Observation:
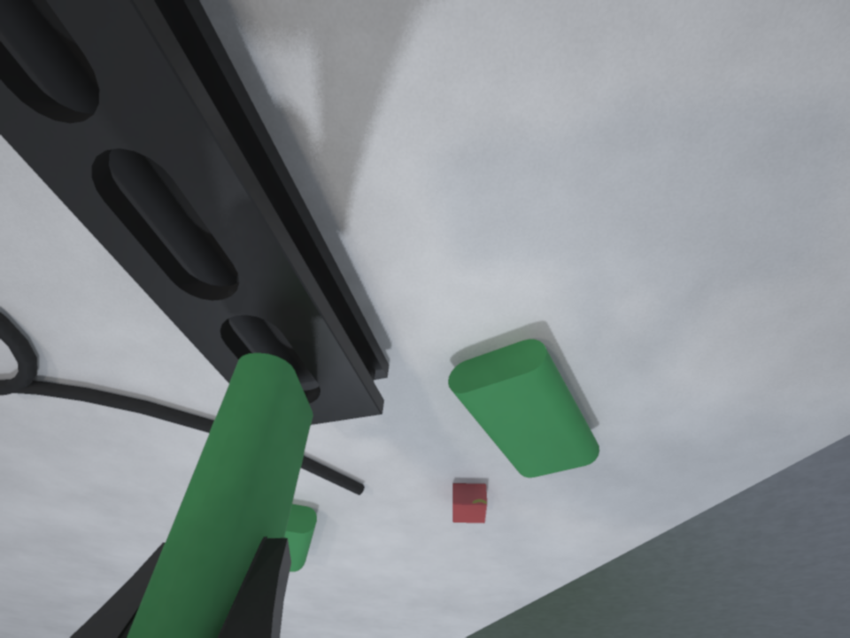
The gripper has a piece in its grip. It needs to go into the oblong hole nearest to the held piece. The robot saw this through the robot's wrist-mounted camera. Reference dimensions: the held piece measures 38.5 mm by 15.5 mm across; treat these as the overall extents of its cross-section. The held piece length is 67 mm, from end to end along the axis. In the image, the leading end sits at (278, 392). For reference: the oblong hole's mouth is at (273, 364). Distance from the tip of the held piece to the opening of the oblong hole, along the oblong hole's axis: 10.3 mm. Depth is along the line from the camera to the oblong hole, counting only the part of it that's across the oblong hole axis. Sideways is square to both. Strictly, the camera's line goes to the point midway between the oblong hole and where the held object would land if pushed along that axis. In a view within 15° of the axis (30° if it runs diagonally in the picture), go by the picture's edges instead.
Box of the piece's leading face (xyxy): [237, 353, 312, 422]
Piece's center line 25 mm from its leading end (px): (252, 475)
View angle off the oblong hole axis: 52°
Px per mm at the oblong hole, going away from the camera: 2.0
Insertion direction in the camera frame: [0.04, -0.66, 0.75]
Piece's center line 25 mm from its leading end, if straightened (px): (249, 469)
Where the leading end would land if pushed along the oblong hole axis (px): (288, 366)
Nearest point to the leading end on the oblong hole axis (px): (262, 390)

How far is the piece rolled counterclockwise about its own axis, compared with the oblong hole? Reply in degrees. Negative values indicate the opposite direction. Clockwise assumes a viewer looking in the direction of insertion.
-16

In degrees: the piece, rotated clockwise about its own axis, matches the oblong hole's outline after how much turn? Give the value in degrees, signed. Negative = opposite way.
-16

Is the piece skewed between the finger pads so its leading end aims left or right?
Right

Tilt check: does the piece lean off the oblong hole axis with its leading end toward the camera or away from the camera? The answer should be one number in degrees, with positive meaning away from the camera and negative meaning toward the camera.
-6

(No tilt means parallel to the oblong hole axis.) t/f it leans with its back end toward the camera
false

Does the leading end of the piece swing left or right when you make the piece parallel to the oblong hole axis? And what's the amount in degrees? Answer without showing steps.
3° right

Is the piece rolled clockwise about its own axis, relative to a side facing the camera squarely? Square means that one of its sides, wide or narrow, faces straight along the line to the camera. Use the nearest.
No

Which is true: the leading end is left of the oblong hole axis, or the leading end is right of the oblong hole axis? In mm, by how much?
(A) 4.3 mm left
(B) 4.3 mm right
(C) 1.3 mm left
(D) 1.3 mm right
B
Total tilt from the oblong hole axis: 7°
